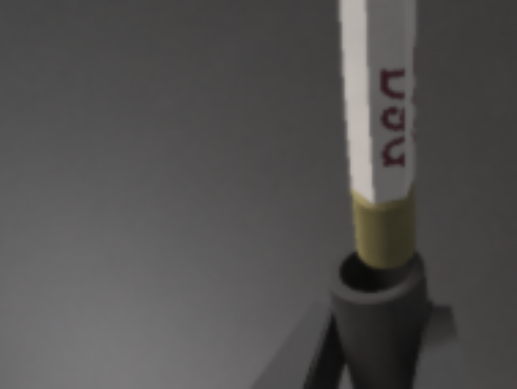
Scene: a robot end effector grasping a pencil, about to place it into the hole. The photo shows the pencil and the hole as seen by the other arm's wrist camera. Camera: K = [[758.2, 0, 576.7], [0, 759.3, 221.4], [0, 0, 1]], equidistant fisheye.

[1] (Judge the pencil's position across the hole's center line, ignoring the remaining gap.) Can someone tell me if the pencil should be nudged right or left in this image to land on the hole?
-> It should be nudged left.

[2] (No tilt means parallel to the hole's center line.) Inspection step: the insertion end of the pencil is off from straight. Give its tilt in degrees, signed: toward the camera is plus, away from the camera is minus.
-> -11°

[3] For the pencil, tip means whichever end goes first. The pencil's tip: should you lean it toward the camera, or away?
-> toward

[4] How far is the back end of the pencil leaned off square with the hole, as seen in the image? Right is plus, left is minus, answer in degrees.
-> 3°

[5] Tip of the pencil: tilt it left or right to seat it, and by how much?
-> Right by 3°

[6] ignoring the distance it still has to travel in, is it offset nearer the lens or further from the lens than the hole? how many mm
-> further from the lens, 1.9 mm
